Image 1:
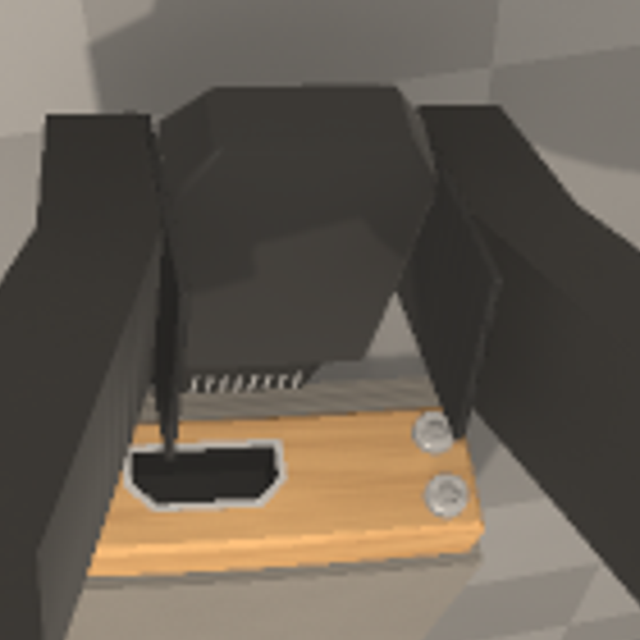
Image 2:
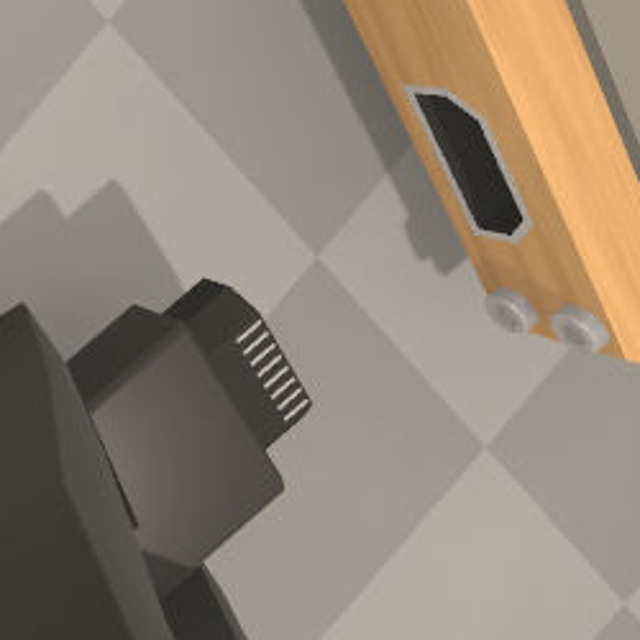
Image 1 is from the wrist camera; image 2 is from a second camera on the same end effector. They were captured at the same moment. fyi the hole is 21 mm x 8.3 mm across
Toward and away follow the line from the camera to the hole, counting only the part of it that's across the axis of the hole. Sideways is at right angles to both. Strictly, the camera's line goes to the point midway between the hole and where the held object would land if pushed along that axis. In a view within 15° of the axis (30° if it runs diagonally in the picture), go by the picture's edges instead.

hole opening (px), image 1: (205, 475)
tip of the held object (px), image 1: (238, 362)
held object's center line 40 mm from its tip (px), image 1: (295, 165)
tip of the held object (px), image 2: (265, 349)
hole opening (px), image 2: (473, 166)
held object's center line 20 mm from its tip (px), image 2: (136, 461)
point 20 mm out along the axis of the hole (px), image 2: (346, 277)
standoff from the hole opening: 32.9 mm
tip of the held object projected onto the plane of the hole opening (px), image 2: (473, 167)
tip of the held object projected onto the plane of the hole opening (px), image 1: (204, 475)
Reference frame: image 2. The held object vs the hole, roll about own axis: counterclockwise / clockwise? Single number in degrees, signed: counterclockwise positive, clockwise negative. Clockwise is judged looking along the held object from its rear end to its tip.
0
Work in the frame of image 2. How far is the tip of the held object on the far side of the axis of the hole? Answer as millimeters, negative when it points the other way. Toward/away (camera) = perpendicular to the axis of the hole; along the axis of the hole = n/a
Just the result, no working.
0.1
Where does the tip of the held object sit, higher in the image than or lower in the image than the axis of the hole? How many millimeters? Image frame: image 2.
lower, 0.1 mm
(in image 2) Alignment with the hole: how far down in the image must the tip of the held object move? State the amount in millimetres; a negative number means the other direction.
-0.1
